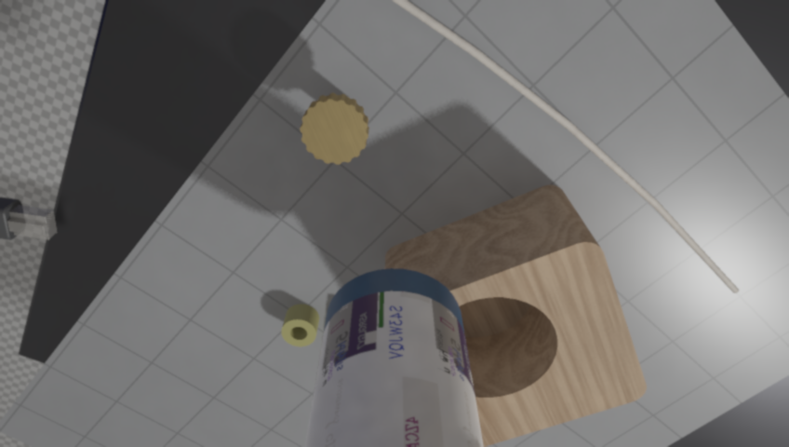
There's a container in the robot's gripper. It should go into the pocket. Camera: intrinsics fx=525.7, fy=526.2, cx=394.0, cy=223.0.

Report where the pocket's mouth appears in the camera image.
(491, 350)

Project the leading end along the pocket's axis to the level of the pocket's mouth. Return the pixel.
(393, 308)

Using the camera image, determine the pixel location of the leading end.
(393, 319)

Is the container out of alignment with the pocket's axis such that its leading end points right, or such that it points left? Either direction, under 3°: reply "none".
none

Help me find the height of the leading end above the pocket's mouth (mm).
6.4 mm

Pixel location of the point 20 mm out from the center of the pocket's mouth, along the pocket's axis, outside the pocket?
(500, 388)

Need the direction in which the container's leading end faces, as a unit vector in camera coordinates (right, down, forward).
[0.00, -0.52, 0.85]

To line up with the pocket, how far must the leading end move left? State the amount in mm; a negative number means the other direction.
-35.8

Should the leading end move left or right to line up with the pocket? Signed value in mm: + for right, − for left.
35.8

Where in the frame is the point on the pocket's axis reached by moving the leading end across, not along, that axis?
(493, 361)

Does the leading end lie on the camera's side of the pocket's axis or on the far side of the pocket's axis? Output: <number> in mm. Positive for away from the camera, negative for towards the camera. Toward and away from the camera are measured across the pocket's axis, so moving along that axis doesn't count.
-26.5

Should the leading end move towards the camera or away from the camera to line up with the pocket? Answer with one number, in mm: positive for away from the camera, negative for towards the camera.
26.5

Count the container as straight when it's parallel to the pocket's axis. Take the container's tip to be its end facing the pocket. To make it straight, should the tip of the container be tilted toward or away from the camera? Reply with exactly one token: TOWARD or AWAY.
AWAY

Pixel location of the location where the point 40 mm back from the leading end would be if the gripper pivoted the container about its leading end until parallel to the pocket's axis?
(393, 403)
